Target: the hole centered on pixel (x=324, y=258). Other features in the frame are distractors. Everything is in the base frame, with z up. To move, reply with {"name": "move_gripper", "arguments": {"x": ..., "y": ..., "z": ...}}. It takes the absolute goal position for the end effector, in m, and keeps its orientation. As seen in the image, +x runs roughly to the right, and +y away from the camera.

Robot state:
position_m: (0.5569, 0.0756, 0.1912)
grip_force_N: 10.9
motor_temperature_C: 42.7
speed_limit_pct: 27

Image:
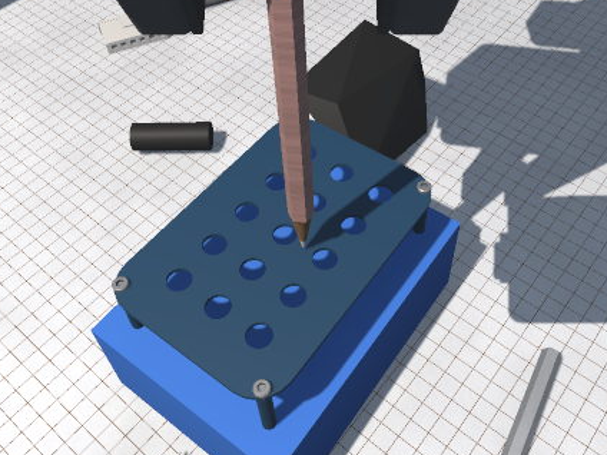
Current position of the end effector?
(0.5569, 0.0756, 0.1912)

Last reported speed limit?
27%

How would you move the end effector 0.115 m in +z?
{"name": "move_gripper", "arguments": {"x": 0.5569, "y": 0.0756, "z": 0.3062}}

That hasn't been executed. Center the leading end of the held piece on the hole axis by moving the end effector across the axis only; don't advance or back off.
{"name": "move_gripper", "arguments": {"x": 0.5644, "y": 0.0723, "z": 0.1912}}
